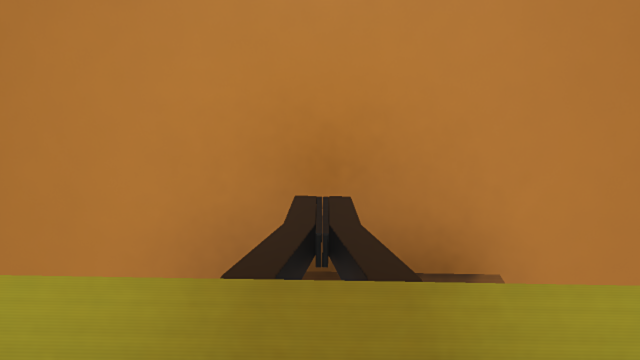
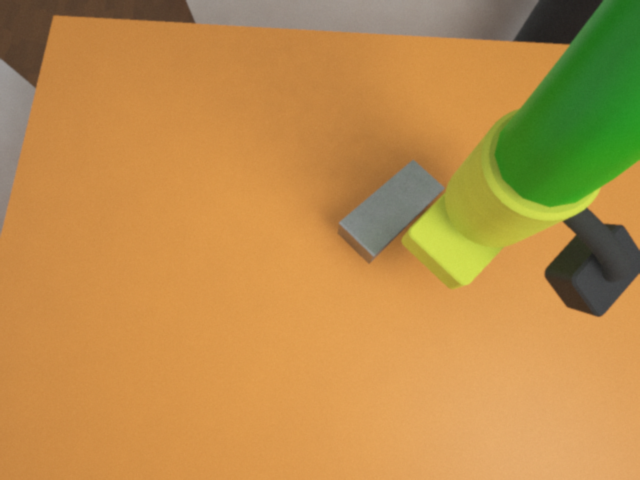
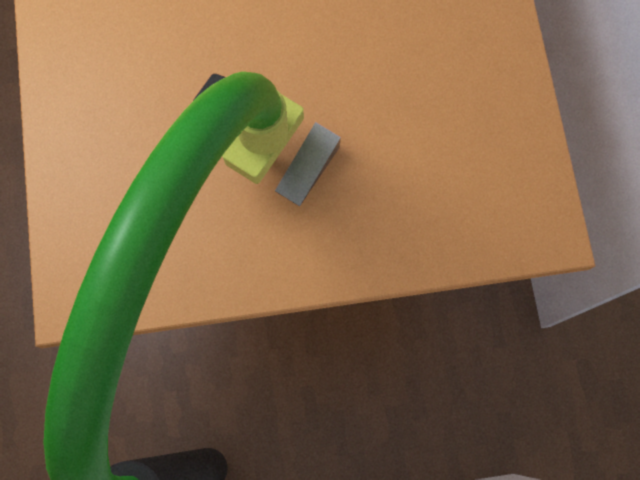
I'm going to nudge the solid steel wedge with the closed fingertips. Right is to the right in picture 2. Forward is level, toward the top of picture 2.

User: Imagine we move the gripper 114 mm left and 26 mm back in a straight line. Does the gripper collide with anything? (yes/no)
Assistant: yes
